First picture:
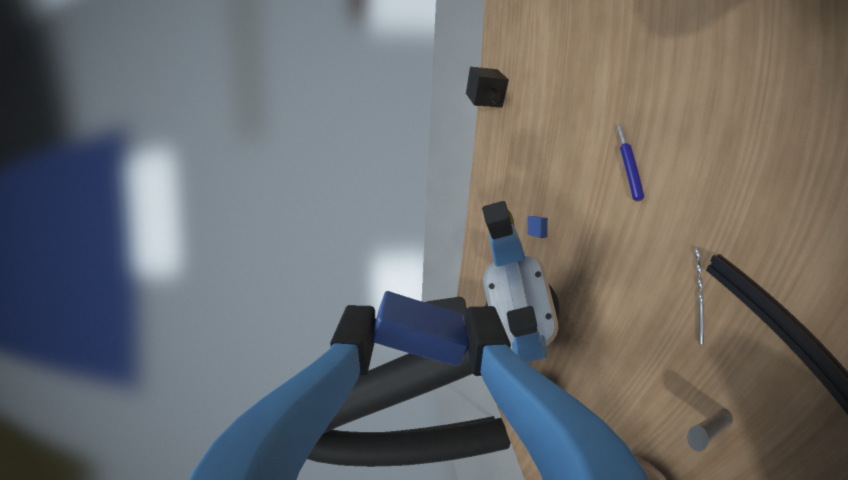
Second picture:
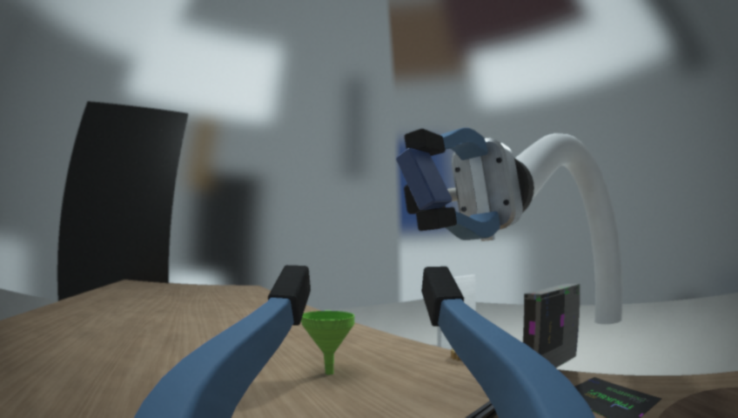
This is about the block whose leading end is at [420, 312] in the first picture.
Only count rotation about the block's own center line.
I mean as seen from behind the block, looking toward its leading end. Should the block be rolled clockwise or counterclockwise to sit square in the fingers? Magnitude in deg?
counterclockwise, 19 deg

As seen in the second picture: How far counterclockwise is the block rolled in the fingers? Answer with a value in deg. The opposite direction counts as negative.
19

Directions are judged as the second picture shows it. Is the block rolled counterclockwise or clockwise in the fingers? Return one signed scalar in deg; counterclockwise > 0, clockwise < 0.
19
